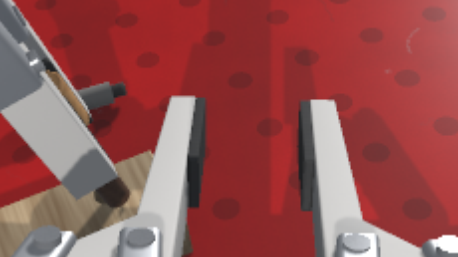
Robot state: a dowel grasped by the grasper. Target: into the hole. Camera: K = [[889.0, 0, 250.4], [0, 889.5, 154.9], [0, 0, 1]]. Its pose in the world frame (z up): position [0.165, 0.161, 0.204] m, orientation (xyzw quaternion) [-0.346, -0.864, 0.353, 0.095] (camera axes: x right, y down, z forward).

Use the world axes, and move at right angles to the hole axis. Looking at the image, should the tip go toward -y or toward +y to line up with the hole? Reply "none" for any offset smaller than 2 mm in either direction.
-y
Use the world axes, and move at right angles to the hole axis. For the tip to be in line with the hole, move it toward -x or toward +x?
+x
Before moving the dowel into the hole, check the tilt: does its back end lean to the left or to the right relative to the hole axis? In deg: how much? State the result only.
14° left
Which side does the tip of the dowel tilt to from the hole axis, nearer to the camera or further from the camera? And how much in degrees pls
2° further
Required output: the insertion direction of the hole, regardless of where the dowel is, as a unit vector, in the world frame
[0.00, 0.00, -1.00]
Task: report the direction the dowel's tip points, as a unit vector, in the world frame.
[-0.23, 0.07, -0.97]
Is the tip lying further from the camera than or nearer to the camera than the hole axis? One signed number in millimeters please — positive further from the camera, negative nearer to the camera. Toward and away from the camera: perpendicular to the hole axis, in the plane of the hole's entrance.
-3
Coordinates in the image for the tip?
(117, 196)
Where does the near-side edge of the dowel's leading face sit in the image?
(120, 206)
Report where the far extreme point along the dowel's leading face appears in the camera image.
(114, 187)
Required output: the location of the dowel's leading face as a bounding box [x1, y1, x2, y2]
[105, 185, 130, 208]
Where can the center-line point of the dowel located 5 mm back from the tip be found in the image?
(110, 186)
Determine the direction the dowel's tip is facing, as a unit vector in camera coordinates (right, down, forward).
[0.29, 0.57, 0.77]
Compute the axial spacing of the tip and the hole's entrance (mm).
1
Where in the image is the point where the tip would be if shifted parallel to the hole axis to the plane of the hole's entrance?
(118, 199)
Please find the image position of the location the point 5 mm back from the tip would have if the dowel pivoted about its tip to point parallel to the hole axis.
(114, 184)
